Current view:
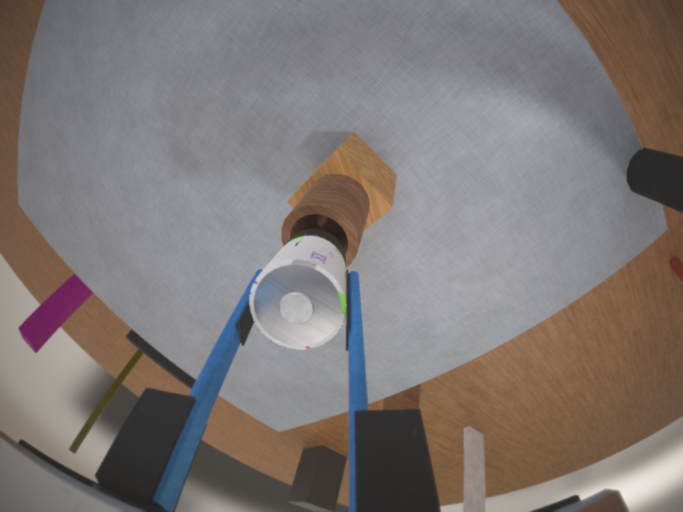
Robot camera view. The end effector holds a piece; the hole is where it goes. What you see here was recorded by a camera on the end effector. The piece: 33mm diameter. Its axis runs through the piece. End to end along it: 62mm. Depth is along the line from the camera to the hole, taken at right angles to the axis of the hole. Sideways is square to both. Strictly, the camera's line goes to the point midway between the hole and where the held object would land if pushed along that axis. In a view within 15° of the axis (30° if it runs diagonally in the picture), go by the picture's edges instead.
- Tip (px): [314, 259]
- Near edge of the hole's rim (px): [330, 218]
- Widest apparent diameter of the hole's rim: 60 px
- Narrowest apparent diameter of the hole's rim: 49 px
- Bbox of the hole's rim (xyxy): [290, 214, 347, 266]
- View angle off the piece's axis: 16 degrees
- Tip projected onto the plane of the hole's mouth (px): [321, 244]
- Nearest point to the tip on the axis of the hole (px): [310, 256]

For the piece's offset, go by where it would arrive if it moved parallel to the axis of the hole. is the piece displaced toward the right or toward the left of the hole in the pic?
toward the right

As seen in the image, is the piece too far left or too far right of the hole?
Too far right

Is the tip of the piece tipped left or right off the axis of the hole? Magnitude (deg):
Left, 1 degree

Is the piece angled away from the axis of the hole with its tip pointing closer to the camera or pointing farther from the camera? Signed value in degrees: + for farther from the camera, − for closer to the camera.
+22

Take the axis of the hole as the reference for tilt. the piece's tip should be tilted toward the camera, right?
yes
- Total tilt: 22 degrees
